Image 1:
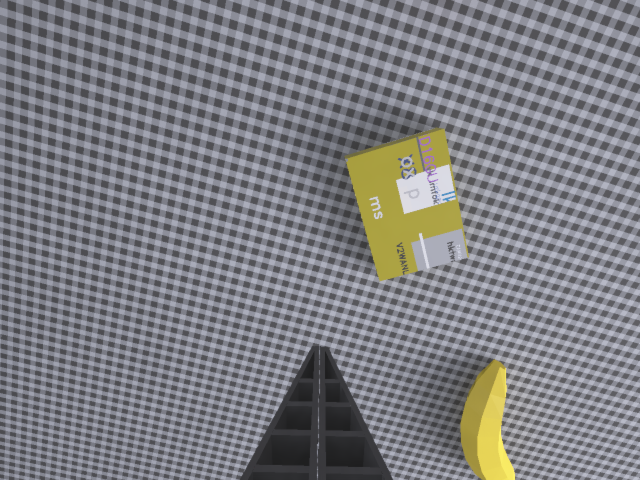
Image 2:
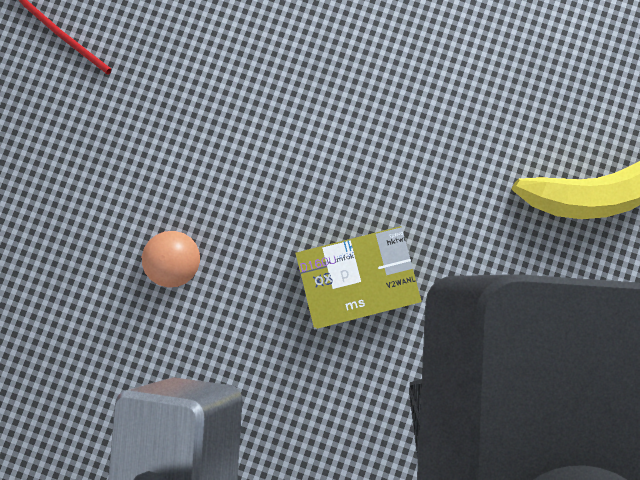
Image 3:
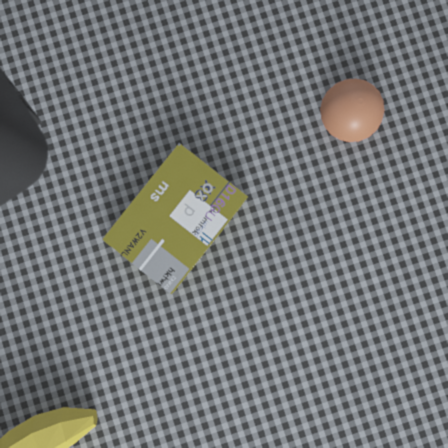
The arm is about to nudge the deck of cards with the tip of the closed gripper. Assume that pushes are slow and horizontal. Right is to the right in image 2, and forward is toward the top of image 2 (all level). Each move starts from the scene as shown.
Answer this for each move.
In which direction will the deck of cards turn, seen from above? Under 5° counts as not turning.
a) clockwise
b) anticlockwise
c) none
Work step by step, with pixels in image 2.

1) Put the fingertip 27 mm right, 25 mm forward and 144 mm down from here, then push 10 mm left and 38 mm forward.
Center of mass: [357, 277]
Path: [417, 321] to [406, 277]
Looking along the push, its line passes 42 mm right of the center of mass.
Pushing on the right turns it counterclockwise.
Answer: b

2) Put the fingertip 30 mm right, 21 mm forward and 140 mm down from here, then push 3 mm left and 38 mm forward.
Center of mass: [357, 277]
Path: [421, 325] to [417, 282]
Looking along the push, its line passes 52 mm right of the center of mass.
Pushing on the right turns it counterclockwise.
Answer: b

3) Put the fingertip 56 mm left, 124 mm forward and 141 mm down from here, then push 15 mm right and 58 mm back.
Center of mass: [357, 277]
Path: [322, 209] to [339, 275]
Looking along the push, its line passes 15 mm right of the center of mass.
Pushing on the right turns it counterclockwise.
Answer: b
